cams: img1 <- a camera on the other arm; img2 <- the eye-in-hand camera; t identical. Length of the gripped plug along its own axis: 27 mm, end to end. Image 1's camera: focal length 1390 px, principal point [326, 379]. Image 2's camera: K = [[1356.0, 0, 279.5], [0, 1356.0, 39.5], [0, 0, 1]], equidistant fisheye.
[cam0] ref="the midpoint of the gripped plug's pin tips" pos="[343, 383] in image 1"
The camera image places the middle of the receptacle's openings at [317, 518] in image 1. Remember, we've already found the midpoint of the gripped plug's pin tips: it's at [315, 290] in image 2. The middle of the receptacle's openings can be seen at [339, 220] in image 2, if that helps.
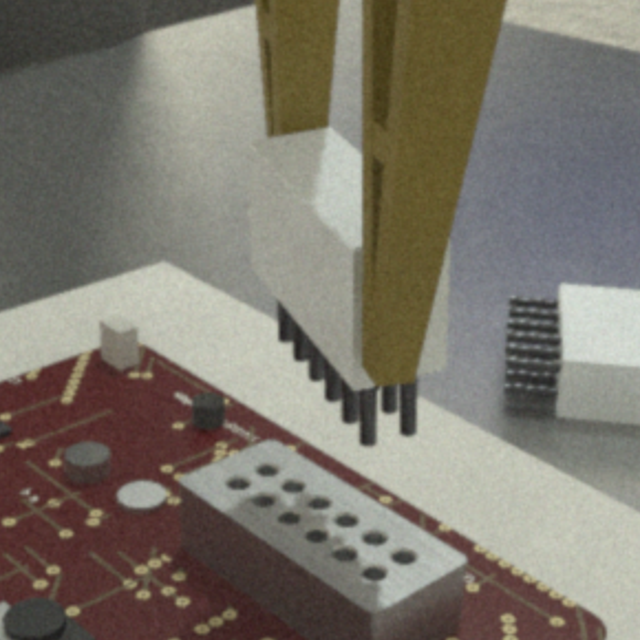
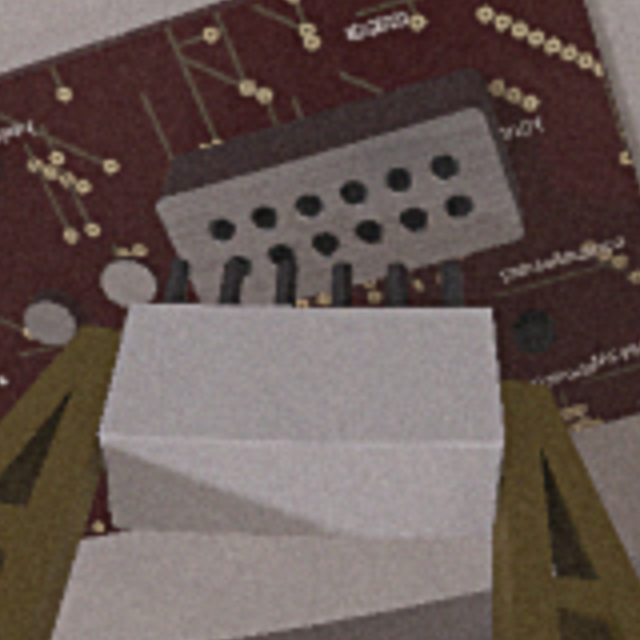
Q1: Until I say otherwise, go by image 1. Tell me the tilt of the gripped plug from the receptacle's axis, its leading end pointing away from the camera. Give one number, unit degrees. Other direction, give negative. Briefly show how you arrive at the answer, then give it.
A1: If it were straight, the gripped plug would be seen about 61° from end-on
It's seen about 58° from end-on
Its back end leans 61 - 58 = 3° nearer to the camera, so its leading end points further from the camera
Answer: 3
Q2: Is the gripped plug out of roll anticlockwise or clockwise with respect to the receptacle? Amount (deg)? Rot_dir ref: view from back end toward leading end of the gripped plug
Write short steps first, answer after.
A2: Across its leading end, its midline runs from [316, 389] to [370, 376]
Matched to the receptacle, that would run from [322, 394] to [364, 372]
So it's rolled about 20° clockwise
Answer: Clockwise, 20°
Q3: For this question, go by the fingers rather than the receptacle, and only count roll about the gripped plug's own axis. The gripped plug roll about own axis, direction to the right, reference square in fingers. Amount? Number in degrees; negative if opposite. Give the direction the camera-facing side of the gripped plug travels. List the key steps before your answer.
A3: Across its leading end, its midline runs from [316, 389] to [370, 376]
Square in the fingers, that would run from [315, 388] to [371, 378]
So it's rolled about 6° to the right
Answer: 6
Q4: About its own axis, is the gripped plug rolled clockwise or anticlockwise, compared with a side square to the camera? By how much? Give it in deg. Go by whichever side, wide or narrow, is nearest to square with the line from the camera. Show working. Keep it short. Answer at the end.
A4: Across its leading end, its midline runs from [316, 389] to [370, 376]
Square to the camera, that would run from [314, 383] to [372, 382]
So it's rolled about 23° anticlockwise
Answer: Anticlockwise, 23°
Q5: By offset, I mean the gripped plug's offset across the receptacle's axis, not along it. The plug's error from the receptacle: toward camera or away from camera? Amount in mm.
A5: Away from camera, 2.3 mm.
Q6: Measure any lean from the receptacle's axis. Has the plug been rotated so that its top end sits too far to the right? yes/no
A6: no
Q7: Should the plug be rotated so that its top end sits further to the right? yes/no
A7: yes
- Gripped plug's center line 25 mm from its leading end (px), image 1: [341, 194]
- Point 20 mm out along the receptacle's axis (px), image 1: [323, 379]
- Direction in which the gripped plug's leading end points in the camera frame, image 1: [0.02, 0.85, 0.53]
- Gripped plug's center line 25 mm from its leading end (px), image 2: [302, 479]
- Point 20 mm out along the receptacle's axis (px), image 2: [326, 327]
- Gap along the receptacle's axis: 18.4 mm
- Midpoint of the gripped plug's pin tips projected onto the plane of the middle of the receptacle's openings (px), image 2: [329, 194]
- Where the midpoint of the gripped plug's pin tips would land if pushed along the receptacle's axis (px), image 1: [337, 508]
